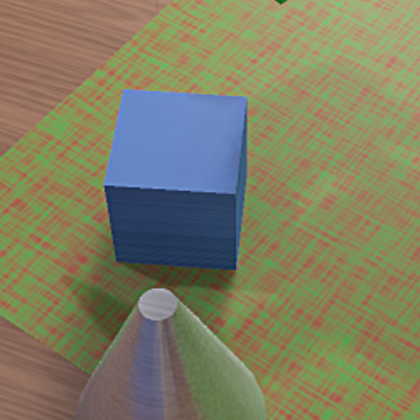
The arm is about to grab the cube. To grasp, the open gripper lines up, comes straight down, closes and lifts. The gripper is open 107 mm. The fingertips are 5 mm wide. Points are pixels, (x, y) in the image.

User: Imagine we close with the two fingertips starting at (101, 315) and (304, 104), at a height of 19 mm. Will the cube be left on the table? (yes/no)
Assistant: yes
